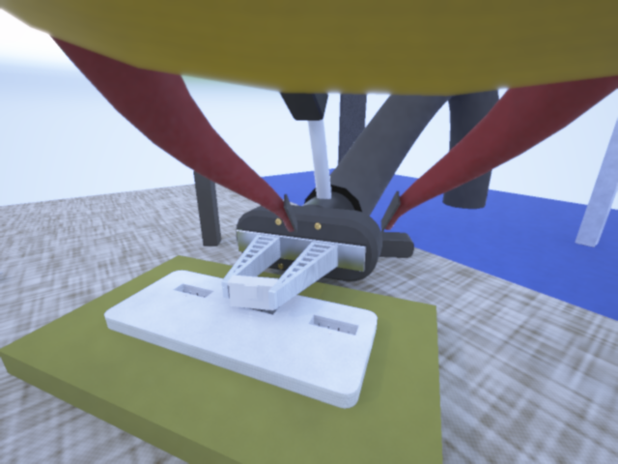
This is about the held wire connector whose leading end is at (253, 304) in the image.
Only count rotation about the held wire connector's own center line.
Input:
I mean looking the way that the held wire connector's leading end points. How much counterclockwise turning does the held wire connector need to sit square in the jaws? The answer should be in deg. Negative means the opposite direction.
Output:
-15.4
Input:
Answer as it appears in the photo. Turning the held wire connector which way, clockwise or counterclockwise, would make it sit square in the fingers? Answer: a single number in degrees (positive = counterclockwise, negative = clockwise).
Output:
-15.4
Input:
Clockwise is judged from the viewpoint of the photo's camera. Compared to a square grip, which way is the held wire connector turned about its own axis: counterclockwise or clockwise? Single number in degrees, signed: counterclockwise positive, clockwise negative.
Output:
15.4
